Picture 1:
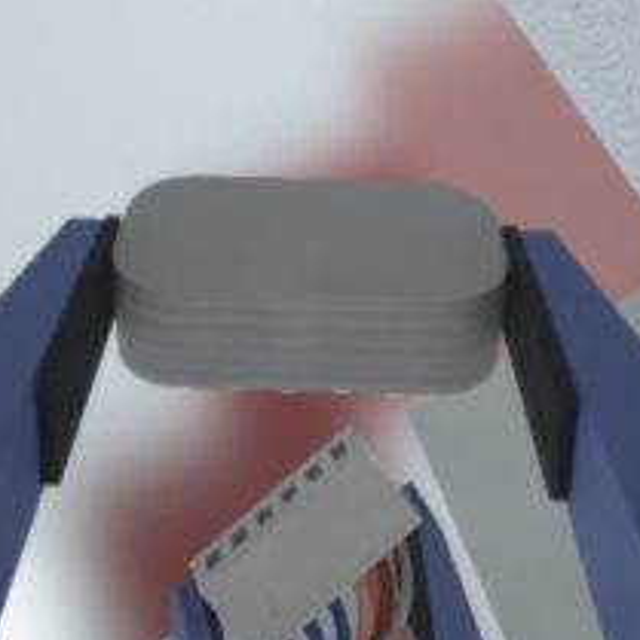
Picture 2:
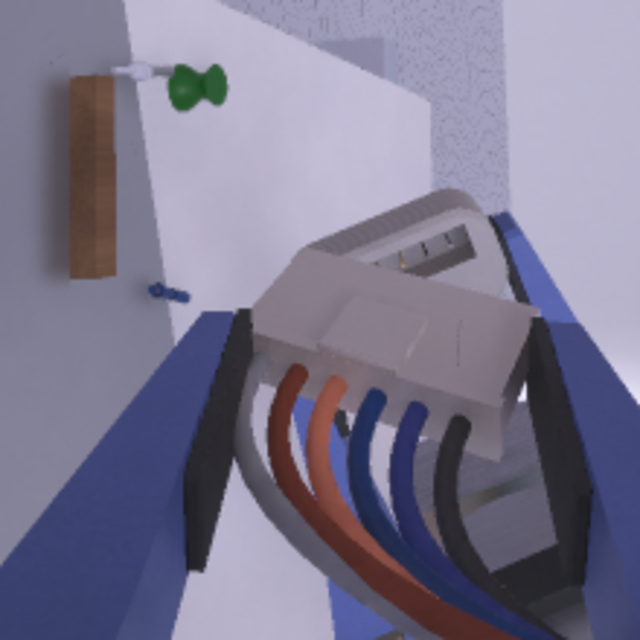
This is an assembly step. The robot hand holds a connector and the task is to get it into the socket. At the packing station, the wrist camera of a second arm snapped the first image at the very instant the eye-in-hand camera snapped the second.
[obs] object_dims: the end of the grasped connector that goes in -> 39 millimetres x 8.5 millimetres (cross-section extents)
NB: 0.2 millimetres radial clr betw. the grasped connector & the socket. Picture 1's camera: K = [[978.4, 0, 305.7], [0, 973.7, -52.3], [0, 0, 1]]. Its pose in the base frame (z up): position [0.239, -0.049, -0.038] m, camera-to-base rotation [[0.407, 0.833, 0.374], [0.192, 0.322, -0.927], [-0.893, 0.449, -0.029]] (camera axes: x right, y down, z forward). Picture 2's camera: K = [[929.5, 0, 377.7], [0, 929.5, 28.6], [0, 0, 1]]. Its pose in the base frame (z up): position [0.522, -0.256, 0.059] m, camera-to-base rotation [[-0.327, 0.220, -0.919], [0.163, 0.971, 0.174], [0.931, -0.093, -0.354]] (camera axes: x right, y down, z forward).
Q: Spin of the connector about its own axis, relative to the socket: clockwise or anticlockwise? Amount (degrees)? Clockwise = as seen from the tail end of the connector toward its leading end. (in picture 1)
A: 22° clockwise

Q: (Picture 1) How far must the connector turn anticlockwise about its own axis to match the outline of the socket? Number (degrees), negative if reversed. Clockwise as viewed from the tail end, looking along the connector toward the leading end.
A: 22
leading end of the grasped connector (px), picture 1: (276,504)
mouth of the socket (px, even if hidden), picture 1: (309,305)
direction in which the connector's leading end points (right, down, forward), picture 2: [0.41, -0.35, 0.84]

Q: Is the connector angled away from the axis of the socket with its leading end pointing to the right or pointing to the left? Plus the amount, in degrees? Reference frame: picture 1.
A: 33° left

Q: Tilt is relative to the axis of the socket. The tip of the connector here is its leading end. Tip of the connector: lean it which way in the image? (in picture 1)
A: Right
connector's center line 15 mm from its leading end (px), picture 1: (318,555)
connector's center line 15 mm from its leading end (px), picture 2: (377,359)
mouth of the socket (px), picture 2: (392,273)

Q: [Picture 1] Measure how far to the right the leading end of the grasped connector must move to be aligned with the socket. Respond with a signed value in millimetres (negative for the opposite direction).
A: 4.8

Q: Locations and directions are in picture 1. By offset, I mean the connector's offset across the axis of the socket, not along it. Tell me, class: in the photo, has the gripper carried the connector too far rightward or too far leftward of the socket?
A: It has carried it too far leftward.

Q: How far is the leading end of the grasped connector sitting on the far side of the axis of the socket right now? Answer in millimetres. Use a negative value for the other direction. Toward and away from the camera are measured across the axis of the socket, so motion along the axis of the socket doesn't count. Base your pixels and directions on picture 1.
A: 26.0

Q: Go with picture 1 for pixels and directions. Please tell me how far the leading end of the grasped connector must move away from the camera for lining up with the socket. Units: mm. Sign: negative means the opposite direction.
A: -26.0

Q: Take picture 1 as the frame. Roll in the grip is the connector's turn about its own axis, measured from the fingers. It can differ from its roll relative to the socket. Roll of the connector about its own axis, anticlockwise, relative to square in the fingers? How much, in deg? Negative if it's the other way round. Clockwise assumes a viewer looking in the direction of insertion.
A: 2
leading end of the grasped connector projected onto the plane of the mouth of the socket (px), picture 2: (372,165)
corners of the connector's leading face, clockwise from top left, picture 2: (305,245), (540,306), (537,353), (308,288)
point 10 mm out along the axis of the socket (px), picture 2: (398,291)
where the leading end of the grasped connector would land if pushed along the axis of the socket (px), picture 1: (280,202)
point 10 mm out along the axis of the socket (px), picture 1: (308,361)
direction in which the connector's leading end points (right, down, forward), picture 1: [-0.53, -0.81, -0.26]
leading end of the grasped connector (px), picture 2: (416,297)
